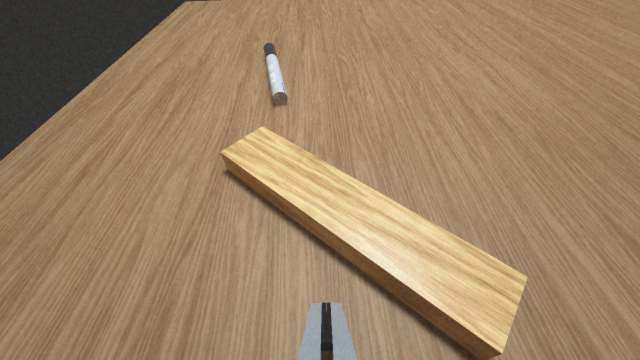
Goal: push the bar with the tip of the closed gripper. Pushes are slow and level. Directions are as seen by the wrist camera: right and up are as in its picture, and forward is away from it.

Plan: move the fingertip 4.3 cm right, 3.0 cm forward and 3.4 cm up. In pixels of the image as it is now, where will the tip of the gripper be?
[391, 230]

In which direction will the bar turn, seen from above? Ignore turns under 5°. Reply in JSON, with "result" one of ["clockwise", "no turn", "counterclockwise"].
{"result": "counterclockwise"}

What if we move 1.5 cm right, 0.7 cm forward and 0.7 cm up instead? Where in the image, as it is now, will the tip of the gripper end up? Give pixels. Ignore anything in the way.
[352, 287]
